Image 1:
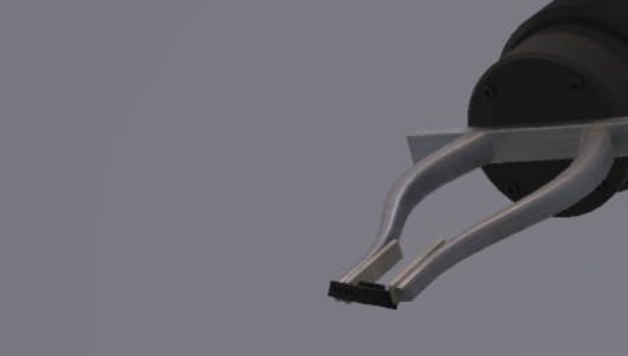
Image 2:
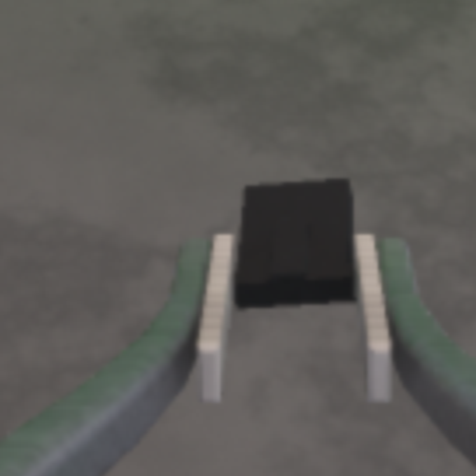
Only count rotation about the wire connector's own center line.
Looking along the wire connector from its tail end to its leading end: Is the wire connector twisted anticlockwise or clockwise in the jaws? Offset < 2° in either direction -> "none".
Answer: anticlockwise
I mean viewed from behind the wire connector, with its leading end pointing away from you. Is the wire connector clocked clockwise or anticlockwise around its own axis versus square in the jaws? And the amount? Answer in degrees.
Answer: anticlockwise, 10°
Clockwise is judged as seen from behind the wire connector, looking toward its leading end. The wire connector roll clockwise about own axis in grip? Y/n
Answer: no
